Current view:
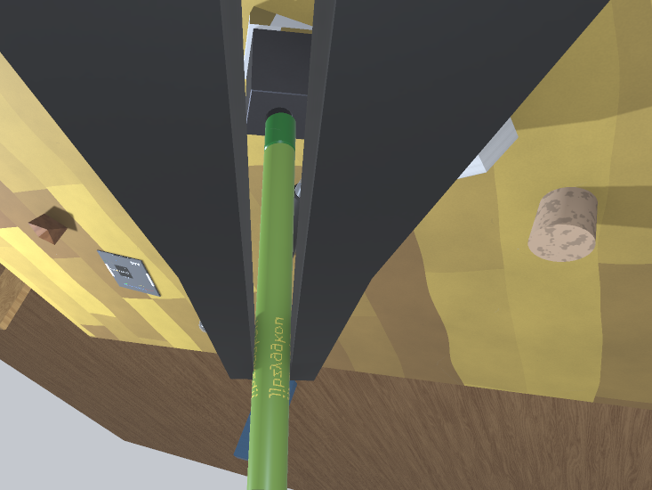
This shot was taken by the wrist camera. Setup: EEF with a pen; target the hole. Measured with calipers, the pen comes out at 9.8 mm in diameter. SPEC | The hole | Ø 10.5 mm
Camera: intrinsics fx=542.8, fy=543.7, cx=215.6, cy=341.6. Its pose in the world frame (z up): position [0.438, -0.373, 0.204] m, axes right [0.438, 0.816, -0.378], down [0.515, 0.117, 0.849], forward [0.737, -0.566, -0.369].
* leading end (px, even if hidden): (280, 121)
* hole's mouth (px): (278, 118)
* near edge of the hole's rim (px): (279, 108)
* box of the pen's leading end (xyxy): [268, 112, 292, 130]
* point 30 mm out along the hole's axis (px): (278, 178)
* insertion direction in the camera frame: [0.05, -0.93, 0.38]
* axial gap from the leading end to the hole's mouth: 34.0 mm
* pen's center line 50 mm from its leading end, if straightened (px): (279, 255)
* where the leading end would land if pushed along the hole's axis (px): (281, 46)
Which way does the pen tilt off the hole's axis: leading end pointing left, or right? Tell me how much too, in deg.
right, 1°
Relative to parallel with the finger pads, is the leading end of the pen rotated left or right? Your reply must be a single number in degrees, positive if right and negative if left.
1
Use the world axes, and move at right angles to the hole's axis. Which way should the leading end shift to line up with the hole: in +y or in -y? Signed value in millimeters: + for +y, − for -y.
-13.5
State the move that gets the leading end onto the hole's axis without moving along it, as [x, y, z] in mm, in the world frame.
[29.8, -13.5, -1.6]
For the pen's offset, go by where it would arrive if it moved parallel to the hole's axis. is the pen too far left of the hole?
no
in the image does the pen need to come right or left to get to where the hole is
left
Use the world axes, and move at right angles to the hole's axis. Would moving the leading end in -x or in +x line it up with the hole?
+x
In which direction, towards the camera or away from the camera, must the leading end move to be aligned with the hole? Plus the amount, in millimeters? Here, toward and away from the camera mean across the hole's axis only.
away, 32.8 mm
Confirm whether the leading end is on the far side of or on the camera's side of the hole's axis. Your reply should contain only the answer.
camera's side
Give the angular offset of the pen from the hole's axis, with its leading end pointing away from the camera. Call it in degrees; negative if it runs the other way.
0
